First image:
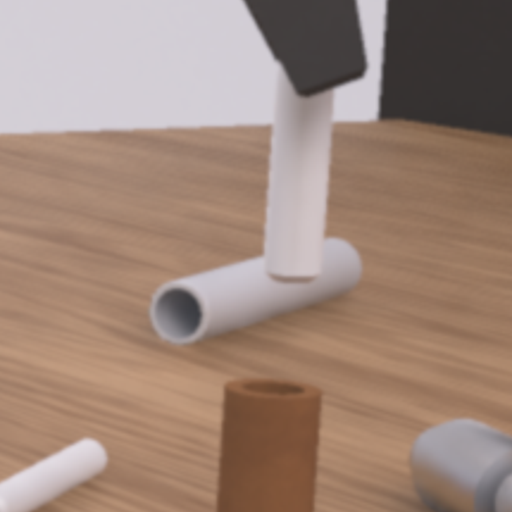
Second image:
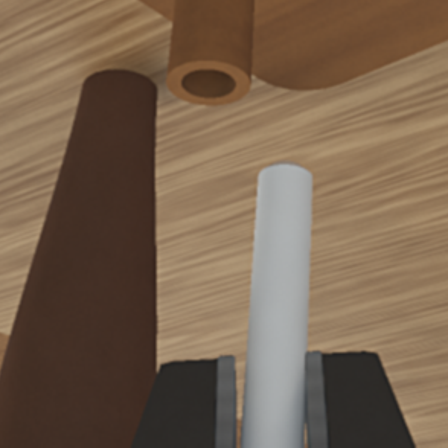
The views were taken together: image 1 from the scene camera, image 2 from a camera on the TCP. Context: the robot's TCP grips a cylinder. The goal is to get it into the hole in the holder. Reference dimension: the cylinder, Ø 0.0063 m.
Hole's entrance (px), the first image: (273, 388)
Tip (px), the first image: (291, 280)
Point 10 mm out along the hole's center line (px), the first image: (279, 297)
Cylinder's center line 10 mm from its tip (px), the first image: (297, 190)
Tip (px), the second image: (286, 169)
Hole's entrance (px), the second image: (208, 83)
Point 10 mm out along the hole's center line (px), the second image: (203, 159)
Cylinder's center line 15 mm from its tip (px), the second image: (279, 299)
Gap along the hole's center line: 10.4 mm
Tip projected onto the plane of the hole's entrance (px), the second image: (287, 91)
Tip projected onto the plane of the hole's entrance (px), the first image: (285, 372)

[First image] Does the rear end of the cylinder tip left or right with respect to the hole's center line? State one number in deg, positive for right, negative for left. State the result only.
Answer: 0

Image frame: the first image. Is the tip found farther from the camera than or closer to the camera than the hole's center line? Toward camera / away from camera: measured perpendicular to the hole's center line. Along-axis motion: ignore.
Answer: Farther

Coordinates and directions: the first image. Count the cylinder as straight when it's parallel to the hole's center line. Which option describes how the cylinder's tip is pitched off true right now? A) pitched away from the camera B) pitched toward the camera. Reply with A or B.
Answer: A

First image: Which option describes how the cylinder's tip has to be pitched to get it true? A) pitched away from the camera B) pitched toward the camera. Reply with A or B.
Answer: B

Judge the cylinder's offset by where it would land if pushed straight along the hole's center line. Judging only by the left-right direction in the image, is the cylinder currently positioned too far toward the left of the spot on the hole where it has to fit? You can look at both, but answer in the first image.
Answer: No

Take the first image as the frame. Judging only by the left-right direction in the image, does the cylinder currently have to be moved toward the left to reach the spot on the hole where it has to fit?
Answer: Yes
